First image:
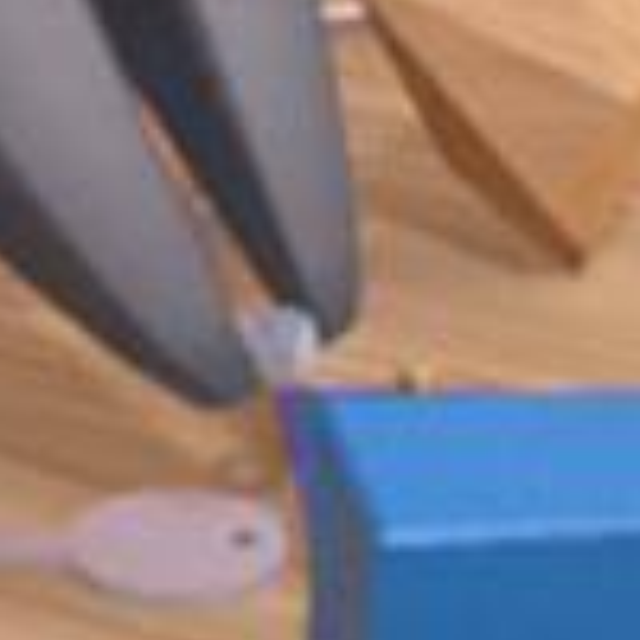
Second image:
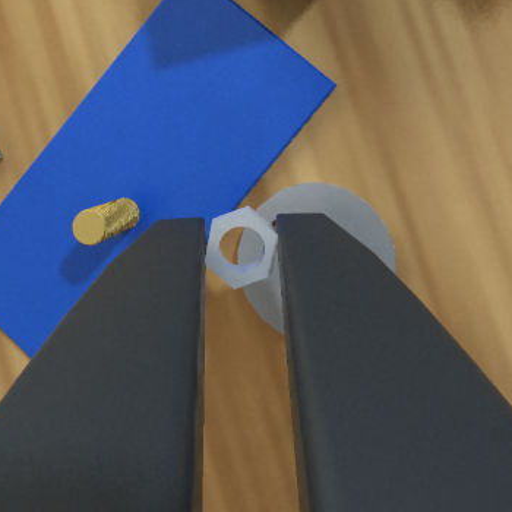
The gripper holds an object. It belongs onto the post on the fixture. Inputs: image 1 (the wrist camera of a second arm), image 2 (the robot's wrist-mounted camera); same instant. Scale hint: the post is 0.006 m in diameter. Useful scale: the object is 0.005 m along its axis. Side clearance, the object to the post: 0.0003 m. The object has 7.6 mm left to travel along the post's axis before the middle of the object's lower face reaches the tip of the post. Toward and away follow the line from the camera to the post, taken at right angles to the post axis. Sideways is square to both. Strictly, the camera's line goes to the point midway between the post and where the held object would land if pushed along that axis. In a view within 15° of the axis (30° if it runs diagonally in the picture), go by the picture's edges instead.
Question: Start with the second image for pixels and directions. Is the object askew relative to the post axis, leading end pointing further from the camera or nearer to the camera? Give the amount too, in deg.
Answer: 10° further
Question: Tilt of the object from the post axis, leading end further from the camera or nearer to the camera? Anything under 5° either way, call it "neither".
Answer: further
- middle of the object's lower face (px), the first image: (273, 364)
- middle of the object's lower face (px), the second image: (241, 242)
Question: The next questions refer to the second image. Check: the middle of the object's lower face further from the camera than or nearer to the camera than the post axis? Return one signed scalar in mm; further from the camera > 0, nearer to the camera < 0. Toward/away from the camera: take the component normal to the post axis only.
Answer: -23
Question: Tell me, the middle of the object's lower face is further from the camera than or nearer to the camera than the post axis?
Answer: nearer
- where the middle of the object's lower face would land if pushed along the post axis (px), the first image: (271, 420)
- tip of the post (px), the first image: (417, 367)
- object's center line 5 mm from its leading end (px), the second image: (241, 249)
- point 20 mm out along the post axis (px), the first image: (427, 224)
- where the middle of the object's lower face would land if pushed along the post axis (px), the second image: (250, 234)
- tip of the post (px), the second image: (88, 227)
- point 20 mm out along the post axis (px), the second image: (30, 250)
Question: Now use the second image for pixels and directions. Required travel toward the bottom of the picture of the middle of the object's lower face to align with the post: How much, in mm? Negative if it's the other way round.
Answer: -13
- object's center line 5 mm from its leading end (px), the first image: (268, 328)
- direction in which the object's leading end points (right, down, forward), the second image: [-0.04, 0.03, 1.00]
